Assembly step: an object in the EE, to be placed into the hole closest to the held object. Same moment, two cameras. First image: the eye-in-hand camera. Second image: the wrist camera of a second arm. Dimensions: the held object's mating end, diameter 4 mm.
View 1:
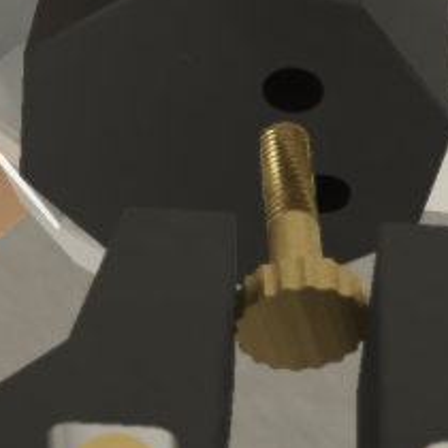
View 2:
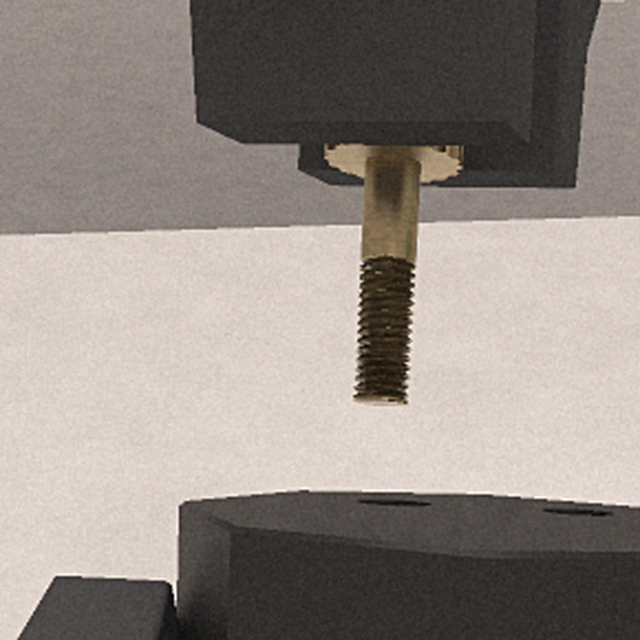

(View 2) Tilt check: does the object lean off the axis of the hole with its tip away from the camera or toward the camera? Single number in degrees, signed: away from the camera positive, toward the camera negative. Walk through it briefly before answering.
If it were straight, the object would be seen about 89° from end-on
It's seen about 96° from end-on
Its tail end leans 96 - 89 = 7° away from the camera, so its tip points toward the camera
=> -7

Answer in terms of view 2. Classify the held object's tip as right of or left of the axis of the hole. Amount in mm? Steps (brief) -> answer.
Tip at (380, 403), hole at (393, 502)
Gap along the axis ≈ 6.9 mm
Pushed straight in, it lands at (376, 502)
Its miss has a component of 17.1 px left
Scale that way ≈ 14.3 px/mm
Offset = 17.1 / 14.3 = 1.2 mm
=> 1.2 mm left

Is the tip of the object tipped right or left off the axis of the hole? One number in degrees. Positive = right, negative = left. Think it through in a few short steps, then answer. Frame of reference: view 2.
Tip at (380, 403)
10 mm back along its center line: (388, 259)
If it were straight, that would be at (387, 256)
The difference has a component of 1.4 px right
At about 14.54 px/mm, that's 1.4 / 14.54 = 0.1 mm
Its tail end leans asin(0.1 / 10) = 1° that way, so its tip points left
=> -1
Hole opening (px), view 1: (293, 90)
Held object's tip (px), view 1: (283, 138)
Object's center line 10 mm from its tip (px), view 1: (292, 230)
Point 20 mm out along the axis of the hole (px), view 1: (281, 274)
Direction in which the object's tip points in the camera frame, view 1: [-0.11, -0.72, 0.69]
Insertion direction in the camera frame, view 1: [0.01, -0.73, 0.68]
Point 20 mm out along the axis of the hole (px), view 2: (406, 212)
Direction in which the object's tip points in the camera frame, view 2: [-0.05, 1.00, 0.00]
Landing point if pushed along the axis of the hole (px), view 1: (287, 80)
